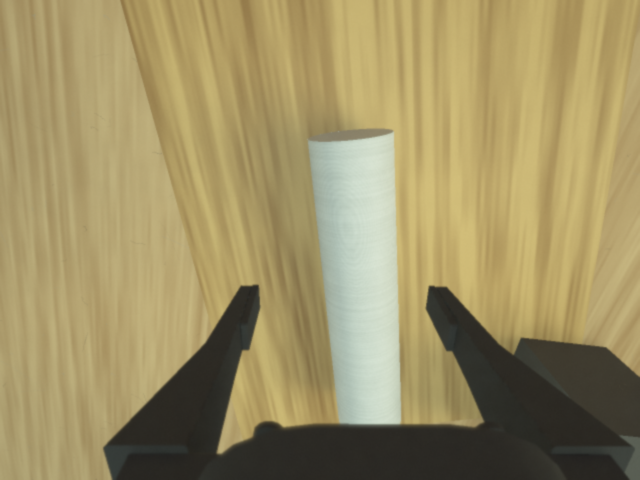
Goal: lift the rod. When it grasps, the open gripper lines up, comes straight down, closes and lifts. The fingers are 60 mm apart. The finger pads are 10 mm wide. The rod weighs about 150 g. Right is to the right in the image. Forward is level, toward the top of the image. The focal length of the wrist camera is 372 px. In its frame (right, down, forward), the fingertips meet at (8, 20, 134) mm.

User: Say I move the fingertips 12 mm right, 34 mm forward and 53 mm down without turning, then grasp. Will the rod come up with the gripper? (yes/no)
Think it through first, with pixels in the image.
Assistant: Open fingertips: (298, 171) and (429, 172)
Their height above the table: 13 mm
Way in: clear.
The fingers overlap it by 23 mm from their tips.
Width at the pads: 36 mm
Once gripped, the pads press on it about 5° from head-on.
Weight: about 150 g
Center of mass: (361, 296), 64 mm horizontally from the middle of where it's gripped
The pads can hold that.
Answer: yes

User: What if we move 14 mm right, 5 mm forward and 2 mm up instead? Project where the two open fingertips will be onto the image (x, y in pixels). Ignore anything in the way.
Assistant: (297, 286) and (468, 288)

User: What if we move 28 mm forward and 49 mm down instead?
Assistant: (271, 185) and (403, 186)

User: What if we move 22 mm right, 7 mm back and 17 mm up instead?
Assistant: (322, 341) and (506, 342)

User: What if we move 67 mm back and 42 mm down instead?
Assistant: (278, 364) and (391, 365)
